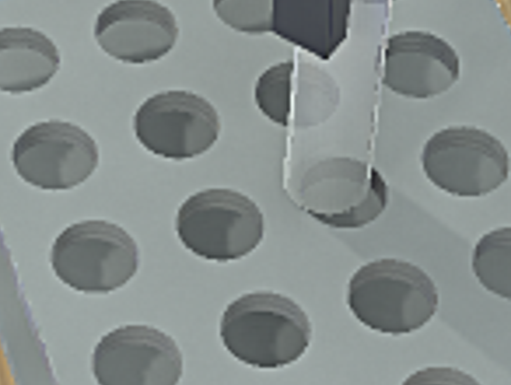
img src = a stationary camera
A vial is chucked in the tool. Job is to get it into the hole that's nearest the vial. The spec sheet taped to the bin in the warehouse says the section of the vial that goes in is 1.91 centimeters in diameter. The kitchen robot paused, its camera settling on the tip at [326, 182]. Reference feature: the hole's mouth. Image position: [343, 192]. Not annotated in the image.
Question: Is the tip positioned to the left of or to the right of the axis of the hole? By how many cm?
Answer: Left, 0.41 cm
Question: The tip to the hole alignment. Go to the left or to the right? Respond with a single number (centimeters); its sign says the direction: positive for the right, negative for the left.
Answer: 0.41
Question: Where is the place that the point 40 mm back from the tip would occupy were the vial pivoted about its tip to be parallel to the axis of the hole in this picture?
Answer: [342, 72]
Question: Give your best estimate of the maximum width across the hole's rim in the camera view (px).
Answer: 88 px
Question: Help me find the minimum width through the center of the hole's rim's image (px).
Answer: 69 px
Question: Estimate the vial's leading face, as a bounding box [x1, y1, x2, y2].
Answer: [288, 152, 364, 213]
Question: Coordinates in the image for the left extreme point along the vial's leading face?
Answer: [288, 177]
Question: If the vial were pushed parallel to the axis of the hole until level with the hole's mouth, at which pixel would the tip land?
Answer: [326, 183]
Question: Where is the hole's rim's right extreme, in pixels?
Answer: [387, 198]
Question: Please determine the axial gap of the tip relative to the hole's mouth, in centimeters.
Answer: 0.04 cm
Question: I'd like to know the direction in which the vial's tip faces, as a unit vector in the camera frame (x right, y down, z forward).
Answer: [0.06, 0.58, 0.81]
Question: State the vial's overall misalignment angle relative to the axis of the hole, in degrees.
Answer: 1 degree
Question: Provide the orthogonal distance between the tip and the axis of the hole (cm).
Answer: 0.45 cm
